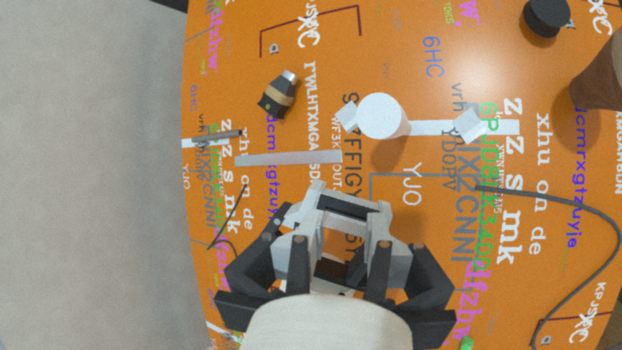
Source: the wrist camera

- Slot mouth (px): [347, 214]
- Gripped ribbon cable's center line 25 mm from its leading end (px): [344, 230]
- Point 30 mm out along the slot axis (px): [344, 231]
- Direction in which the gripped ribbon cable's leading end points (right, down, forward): [0.18, -0.13, 0.98]
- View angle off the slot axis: 17 degrees
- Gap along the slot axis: 2 mm
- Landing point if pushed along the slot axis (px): [346, 214]
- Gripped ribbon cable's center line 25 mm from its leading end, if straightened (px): [344, 230]

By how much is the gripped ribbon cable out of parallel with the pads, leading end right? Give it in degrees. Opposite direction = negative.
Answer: 0

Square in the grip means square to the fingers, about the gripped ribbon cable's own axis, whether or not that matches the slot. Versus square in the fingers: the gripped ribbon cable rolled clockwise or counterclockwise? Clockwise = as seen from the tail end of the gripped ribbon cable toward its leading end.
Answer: Clockwise

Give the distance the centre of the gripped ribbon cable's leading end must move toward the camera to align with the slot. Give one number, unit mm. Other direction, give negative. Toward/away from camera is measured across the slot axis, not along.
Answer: 0

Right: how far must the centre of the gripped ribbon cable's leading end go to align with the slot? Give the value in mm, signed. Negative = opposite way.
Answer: 0
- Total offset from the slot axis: 0 mm
